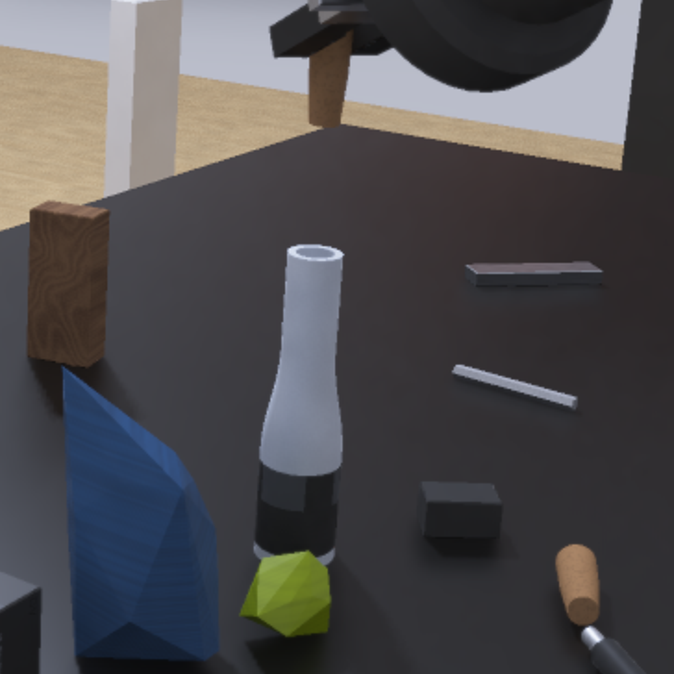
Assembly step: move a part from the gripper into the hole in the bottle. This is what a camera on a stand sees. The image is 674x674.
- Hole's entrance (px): (315, 252)
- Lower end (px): (324, 123)
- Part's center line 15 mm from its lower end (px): (328, 76)
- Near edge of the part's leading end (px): (324, 127)
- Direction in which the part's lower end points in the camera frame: [-0.07, 0.95, 0.31]
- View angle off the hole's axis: 74 degrees
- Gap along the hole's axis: 41.5 mm
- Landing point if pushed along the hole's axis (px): (315, 252)
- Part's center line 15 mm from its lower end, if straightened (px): (327, 75)
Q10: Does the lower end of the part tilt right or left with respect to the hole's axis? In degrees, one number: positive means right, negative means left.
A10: -1
